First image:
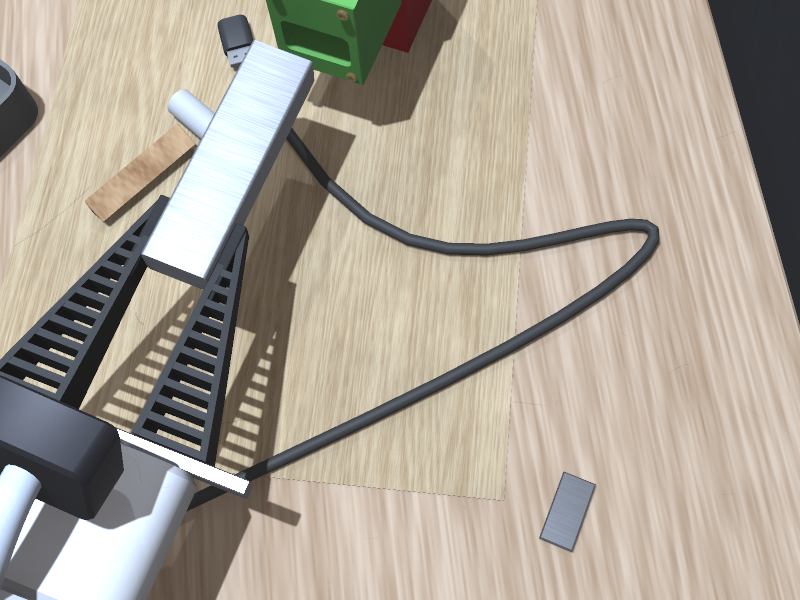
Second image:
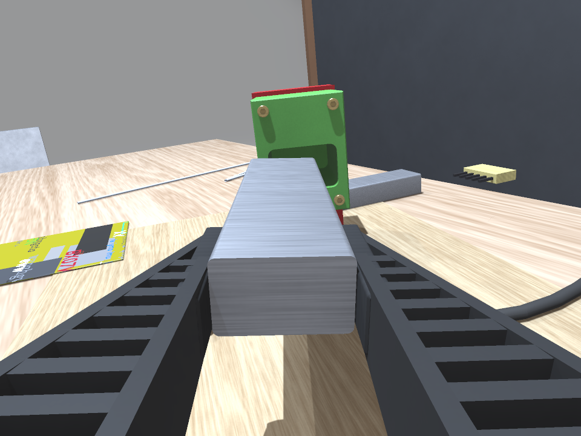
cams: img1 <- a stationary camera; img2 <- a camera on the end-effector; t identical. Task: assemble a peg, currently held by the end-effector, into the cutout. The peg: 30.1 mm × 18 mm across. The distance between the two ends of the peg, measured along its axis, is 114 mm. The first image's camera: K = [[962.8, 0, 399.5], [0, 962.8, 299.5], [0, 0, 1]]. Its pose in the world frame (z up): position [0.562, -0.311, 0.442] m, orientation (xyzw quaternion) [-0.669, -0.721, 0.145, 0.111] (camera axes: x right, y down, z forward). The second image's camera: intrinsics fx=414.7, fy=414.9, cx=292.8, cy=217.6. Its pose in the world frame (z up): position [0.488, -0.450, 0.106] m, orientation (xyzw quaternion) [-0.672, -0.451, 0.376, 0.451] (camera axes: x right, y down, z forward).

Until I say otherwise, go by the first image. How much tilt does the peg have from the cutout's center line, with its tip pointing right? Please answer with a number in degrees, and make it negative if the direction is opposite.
0

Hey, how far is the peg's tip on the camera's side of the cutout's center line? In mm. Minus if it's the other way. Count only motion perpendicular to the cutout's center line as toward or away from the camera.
-4.2

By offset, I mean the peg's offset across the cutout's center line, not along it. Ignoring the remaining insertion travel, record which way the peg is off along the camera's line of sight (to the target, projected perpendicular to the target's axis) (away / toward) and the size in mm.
Away, 4.2 mm

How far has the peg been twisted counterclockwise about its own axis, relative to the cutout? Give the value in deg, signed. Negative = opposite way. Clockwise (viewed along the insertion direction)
-5
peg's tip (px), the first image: [284, 61]
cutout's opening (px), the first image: [316, 44]
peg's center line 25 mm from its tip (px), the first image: [261, 104]
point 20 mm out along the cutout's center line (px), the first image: [299, 78]
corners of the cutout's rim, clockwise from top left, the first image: [279, 19], [347, 40], [351, 68], [286, 47]
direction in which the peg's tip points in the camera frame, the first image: [0.37, -0.87, 0.32]
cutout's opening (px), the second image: [303, 168]
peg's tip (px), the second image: [283, 177]
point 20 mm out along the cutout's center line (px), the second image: [306, 177]
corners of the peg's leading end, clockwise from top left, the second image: [250, 158], [315, 157], [315, 195], [251, 196]
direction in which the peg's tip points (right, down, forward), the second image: [-0.02, -0.31, 0.95]
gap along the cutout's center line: 13.7 mm
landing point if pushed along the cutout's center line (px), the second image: [282, 171]
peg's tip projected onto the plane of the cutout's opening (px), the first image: [295, 38]

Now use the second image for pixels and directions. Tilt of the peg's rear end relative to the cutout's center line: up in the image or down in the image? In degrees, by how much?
0°
